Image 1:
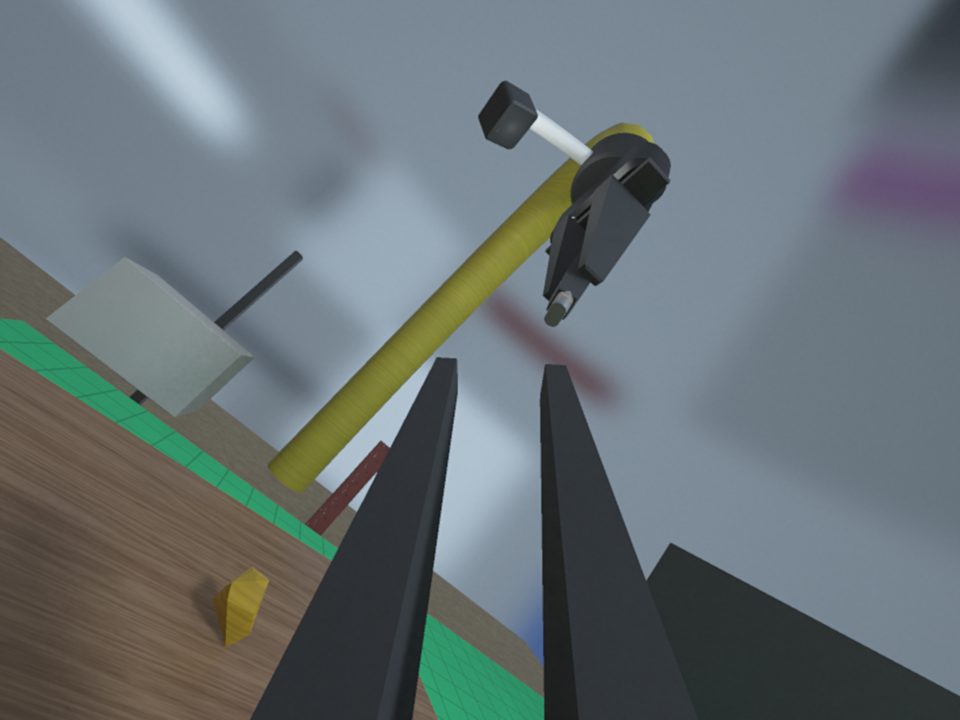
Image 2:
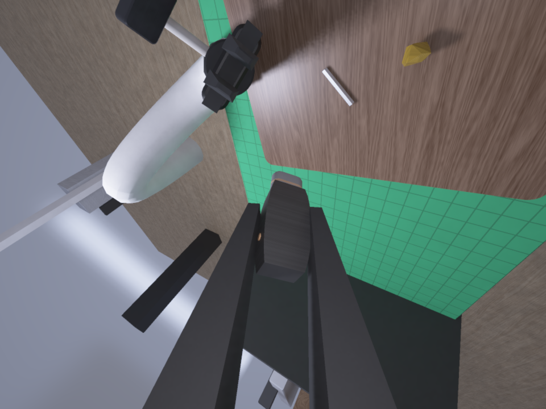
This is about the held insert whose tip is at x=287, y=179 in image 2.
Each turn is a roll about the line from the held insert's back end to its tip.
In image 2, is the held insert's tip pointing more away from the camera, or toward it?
Away

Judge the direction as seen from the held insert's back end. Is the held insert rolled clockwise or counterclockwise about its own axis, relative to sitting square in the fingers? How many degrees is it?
Clockwise, 19°
